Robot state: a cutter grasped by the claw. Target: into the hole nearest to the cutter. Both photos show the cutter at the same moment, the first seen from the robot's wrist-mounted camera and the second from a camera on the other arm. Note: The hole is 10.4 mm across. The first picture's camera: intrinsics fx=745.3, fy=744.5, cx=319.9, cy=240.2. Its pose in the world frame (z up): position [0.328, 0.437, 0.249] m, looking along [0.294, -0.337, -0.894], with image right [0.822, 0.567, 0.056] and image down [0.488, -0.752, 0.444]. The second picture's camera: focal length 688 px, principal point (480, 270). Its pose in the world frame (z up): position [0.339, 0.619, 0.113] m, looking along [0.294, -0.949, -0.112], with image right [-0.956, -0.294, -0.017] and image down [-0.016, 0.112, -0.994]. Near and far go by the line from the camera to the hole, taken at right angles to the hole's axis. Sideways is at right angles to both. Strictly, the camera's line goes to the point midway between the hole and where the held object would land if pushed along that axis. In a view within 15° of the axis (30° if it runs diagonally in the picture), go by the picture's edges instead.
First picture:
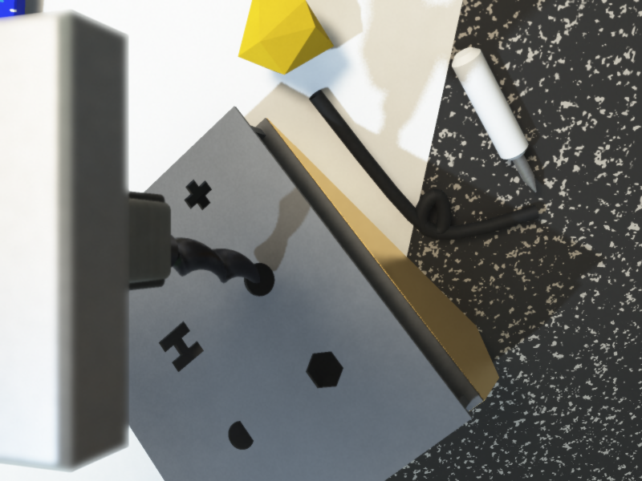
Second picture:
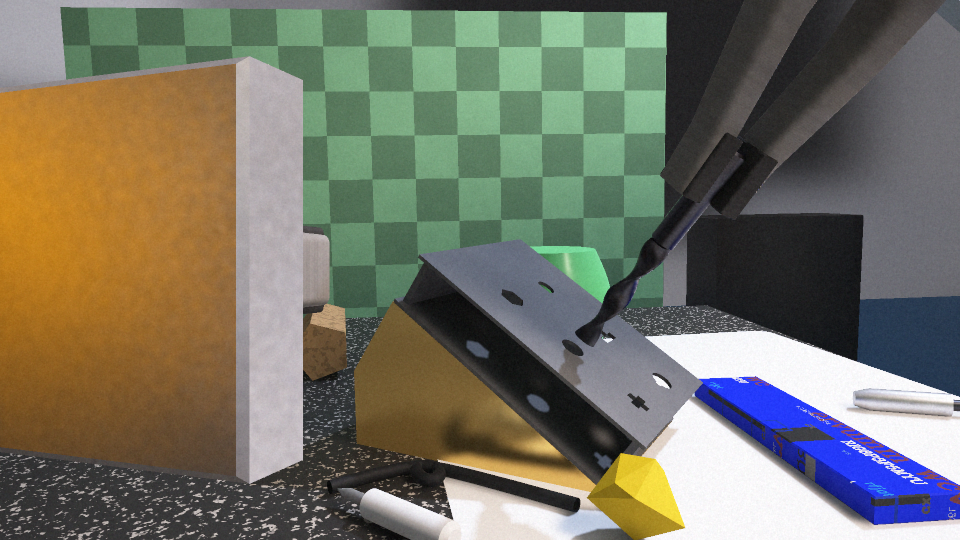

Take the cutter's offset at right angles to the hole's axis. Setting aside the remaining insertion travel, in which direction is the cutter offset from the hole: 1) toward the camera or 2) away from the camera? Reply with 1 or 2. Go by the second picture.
1
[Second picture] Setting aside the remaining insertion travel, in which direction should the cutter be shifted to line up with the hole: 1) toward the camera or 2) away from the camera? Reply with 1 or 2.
2
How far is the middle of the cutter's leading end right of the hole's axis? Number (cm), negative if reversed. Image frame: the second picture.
+0.18
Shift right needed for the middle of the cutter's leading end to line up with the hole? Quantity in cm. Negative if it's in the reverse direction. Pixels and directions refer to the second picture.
-0.18
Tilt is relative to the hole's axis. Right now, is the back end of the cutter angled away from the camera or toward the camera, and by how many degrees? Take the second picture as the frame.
Toward the camera, 7 degrees
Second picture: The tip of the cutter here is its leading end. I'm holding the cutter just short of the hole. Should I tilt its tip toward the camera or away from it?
Toward the camera.
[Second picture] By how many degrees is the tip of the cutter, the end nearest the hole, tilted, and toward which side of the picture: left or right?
3° to the left
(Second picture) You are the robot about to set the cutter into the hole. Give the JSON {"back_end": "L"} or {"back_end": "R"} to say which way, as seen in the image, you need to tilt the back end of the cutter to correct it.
{"back_end": "L"}
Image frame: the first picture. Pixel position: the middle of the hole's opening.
(259, 279)
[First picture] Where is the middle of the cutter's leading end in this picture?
(249, 271)
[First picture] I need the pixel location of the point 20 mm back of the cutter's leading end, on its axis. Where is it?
(221, 265)
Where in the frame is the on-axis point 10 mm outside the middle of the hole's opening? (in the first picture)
(245, 281)
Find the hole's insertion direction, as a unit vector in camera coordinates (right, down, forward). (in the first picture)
[0.34, 0.00, 0.94]
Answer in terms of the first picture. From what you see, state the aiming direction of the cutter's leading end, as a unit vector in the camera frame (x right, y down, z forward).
[0.30, 0.12, 0.95]
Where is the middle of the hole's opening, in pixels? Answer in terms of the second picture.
(572, 347)
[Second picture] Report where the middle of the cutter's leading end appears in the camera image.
(584, 339)
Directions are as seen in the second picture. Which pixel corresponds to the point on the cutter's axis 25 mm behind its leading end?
(619, 295)
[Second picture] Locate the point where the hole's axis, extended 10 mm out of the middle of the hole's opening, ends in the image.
(585, 329)
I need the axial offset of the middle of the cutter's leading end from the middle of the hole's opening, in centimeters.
0.69
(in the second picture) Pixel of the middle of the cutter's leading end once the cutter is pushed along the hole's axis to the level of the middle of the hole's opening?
(575, 351)
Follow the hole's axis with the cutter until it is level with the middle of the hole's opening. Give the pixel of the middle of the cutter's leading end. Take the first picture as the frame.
(259, 270)
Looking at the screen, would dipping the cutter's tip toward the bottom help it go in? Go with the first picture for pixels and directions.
No
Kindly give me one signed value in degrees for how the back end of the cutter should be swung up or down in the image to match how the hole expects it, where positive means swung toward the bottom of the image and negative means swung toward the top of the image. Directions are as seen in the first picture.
+7°
